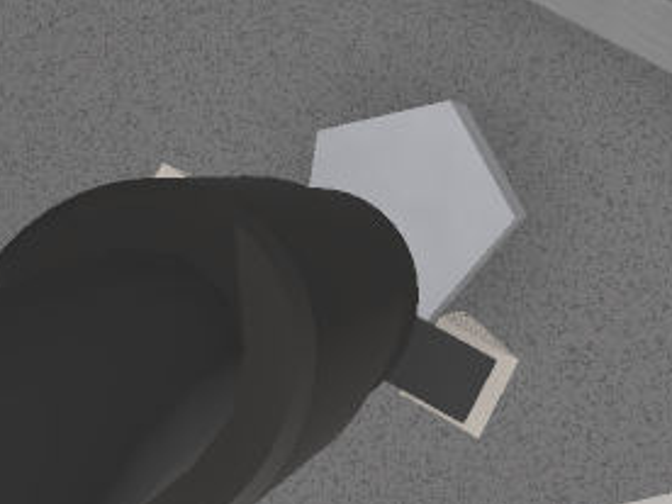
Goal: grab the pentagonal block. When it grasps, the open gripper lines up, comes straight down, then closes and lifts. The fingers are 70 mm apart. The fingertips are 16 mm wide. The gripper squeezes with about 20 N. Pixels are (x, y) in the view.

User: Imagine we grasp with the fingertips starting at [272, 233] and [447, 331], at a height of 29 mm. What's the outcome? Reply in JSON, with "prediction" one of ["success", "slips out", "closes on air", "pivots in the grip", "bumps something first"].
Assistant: {"prediction": "success"}
